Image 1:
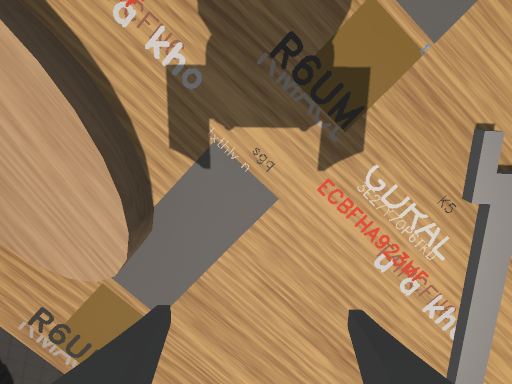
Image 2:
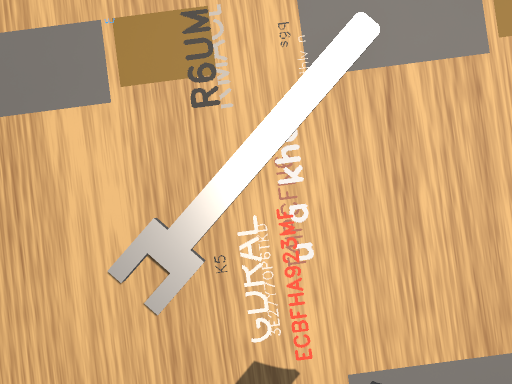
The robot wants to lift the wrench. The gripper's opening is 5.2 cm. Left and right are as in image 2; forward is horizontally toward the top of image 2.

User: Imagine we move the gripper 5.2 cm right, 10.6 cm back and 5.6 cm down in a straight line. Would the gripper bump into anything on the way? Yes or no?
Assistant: Yes
